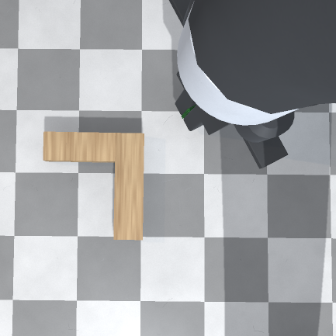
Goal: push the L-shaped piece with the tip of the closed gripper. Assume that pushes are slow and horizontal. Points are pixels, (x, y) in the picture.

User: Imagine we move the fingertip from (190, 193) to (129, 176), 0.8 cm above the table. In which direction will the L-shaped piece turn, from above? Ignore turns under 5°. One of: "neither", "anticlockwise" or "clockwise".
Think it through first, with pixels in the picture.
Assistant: In the picture, it goes mostly left.
The center of mass is at (109, 170).
The push's line passes through the center of mass.
Pushing left, through the center of mass, slides it with almost no turn.
Answer: neither
